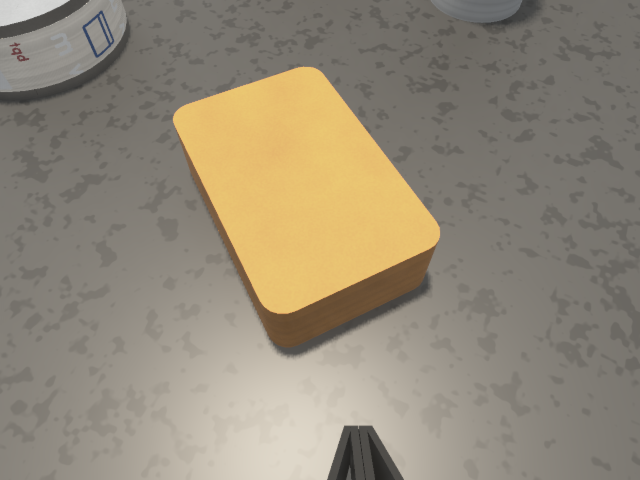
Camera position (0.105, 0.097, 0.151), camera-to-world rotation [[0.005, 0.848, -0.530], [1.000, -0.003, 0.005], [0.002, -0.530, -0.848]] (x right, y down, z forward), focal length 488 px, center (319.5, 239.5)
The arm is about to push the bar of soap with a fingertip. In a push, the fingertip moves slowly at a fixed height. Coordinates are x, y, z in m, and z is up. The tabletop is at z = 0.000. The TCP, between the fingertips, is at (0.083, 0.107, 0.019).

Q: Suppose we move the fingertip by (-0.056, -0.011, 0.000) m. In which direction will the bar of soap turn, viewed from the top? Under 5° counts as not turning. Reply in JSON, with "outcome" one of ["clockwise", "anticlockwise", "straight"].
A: {"outcome": "straight"}

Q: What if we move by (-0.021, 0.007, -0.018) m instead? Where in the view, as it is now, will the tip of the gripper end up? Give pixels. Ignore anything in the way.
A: (372, 378)

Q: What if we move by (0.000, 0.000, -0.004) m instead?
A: (356, 445)
